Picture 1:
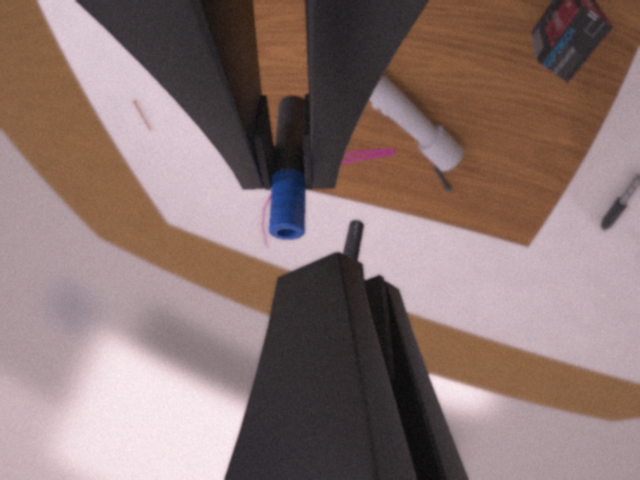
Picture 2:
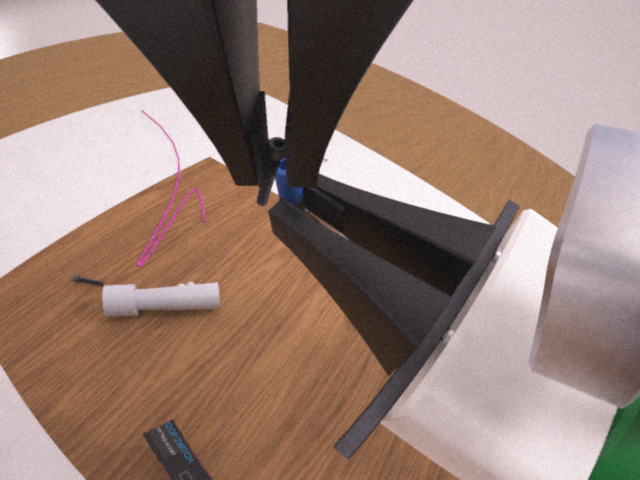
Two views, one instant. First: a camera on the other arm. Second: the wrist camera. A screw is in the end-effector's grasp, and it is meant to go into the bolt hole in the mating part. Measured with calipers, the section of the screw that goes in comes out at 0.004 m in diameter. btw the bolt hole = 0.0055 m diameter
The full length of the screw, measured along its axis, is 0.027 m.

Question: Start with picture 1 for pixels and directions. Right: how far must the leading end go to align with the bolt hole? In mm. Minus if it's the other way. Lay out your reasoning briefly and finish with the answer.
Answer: Leading end at [356, 224], bolt hole at [286, 233]
Gap along the axis ≈ 0.7 mm
Pushed straight in, it lands at [356, 221]
Its miss has a component of 70.1 px right
Scale that way ≈ 3.84 px/mm
Offset = 70.1 / 3.84 = 18.3 mm
So: -18.3
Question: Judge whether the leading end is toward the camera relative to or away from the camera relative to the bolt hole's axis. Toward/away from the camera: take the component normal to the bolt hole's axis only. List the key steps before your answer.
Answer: Picture 1: leading end at [356, 224], bolt hole at [286, 233]
Picture 2: leading end at [261, 201], bolt hole at [285, 164]
Let g be the gap along the axis, d the offset away from picture 1's camera, and s the offset to the right in picture 1
s ≈ 18.2 mm
In picture 1 it looks -2.9 mm out along the axis: 0.9 g + 0.42 d - 0.05 s = -2.9
In picture 2 it looks -10.1 mm across the axis (right is positive): -0.63 d - 0.77 s = -10.1
Solving: g = 0.7 mm, d = -6.2 mm
So: toward
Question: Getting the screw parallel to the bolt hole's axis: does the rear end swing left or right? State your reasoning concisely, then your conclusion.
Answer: Leading end at [356, 224]
10 mm back along its center line: [350, 255]
If it were straight, that would be at [358, 261]
The difference has a component of 9.0 px left
At about 4.19 px/mm, that's 9.0 / 4.19 = 2.1 mm
Its rear end leans asin(2.1 / 10) = 12° that way, so its leading end points right
So: right
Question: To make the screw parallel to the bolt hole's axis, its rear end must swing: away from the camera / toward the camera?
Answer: away
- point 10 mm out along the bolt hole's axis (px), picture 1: [285, 268]
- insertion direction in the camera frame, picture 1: [-0.01, -0.91, 0.41]
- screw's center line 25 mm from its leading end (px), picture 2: [277, 149]
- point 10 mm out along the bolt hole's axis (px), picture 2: [282, 144]
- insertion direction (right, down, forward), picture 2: [0.05, 0.55, 0.83]
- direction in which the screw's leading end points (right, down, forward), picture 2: [-0.30, 0.52, 0.80]
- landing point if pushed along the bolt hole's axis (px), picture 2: [262, 203]
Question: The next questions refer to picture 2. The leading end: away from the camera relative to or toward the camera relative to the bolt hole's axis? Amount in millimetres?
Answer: toward, 15.9 mm
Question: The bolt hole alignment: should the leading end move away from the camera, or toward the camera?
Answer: away
